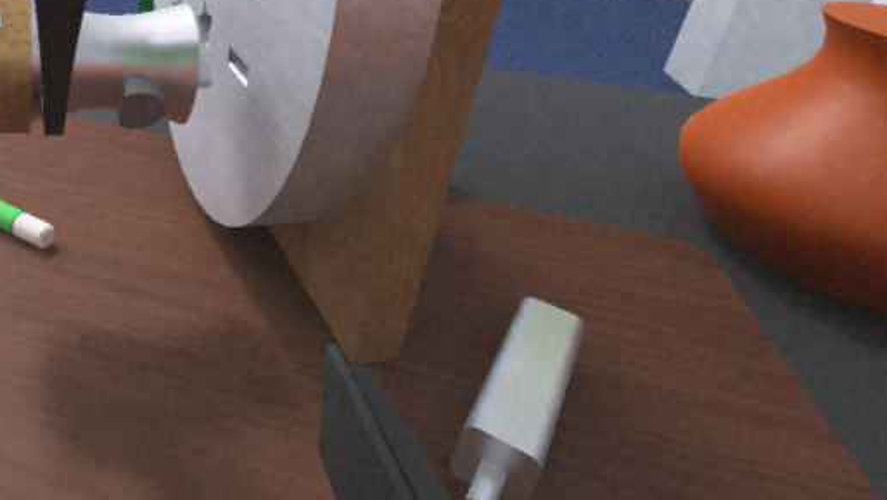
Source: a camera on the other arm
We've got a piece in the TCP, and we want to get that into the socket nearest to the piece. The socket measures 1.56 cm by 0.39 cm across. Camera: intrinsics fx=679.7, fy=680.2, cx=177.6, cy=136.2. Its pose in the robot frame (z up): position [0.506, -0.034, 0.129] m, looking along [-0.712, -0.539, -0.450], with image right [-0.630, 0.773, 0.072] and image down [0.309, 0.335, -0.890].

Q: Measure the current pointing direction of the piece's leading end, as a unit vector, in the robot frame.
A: [-0.79, 0.61, -0.05]

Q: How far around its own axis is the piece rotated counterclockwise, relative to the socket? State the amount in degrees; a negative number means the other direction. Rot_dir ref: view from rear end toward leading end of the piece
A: -24

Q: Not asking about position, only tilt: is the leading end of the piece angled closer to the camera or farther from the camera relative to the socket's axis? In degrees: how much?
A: Farther, 1 degree

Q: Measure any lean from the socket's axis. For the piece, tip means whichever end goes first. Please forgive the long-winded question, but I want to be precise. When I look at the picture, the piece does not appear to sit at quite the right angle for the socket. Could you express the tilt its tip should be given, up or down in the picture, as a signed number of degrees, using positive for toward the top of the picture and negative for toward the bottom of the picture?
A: +3°

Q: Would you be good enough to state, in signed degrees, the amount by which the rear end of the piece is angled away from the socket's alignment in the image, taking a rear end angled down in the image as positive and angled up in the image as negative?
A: -3°

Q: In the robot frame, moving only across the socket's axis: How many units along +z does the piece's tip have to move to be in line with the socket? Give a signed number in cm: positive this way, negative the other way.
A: -0.1

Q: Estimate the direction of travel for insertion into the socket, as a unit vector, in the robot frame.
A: [-0.79, 0.61, 0.00]

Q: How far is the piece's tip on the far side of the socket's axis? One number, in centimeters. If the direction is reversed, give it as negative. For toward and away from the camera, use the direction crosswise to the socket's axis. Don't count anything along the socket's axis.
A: -0.2

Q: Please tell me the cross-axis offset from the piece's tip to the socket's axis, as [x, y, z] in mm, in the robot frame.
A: [-1.0, -1.3, -1.0]

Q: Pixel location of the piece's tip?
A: (206, 65)

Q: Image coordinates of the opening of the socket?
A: (237, 65)

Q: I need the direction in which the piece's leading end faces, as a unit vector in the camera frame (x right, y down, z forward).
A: [0.97, 0.00, 0.25]

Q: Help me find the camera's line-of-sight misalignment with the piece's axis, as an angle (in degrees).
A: 73 degrees

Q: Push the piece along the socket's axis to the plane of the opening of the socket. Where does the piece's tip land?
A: (240, 64)

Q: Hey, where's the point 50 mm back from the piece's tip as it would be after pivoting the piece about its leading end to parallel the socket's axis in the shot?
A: (15, 68)
